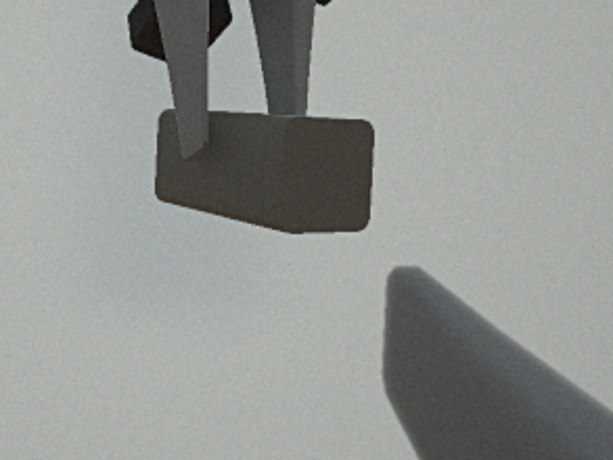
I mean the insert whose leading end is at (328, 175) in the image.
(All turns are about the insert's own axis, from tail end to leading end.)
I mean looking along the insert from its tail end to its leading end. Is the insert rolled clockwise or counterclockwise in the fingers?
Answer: Clockwise
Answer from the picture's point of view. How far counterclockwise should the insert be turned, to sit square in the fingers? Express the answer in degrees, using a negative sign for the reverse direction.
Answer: -15
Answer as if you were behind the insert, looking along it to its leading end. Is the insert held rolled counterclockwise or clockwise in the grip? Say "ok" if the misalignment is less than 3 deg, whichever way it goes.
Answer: Clockwise
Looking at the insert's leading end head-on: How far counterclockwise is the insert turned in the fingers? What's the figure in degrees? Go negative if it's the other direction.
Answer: 15
